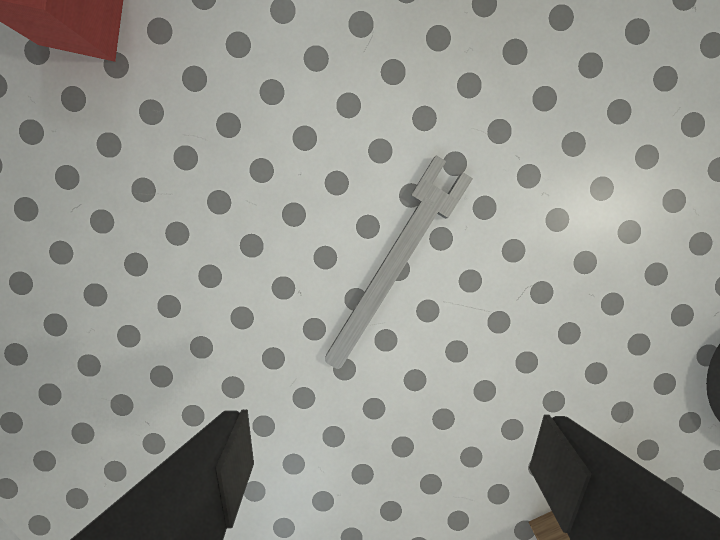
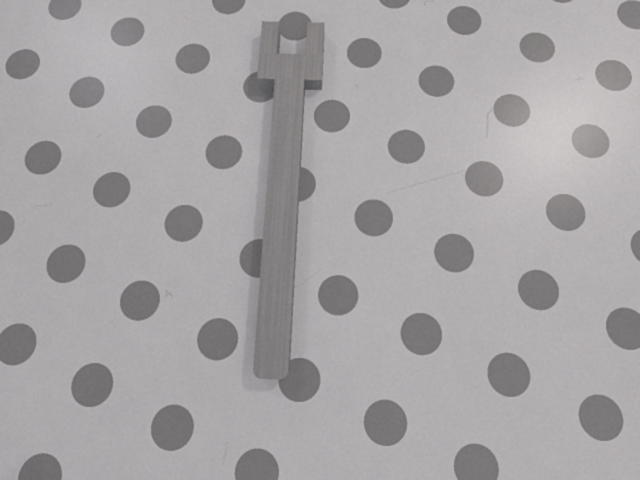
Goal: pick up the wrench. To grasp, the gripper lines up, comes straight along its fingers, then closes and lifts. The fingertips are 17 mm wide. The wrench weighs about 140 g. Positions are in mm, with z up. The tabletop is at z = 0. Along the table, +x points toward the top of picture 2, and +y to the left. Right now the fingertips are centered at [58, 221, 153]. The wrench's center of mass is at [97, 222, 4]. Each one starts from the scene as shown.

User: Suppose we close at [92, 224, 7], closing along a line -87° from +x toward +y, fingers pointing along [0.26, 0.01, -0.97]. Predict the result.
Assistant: It's held firmly, and lifts cleanly.

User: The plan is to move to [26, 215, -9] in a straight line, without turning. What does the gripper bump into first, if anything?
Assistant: The table

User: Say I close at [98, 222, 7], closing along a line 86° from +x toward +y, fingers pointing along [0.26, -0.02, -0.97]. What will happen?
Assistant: It's held firmly, and lifts cleanly.

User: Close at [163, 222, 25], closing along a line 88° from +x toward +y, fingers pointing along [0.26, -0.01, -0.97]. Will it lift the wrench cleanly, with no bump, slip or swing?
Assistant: No.

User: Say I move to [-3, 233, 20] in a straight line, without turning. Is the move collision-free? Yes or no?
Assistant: Yes

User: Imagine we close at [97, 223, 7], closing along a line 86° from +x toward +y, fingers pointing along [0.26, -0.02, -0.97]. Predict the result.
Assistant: It's held firmly, and lifts cleanly.
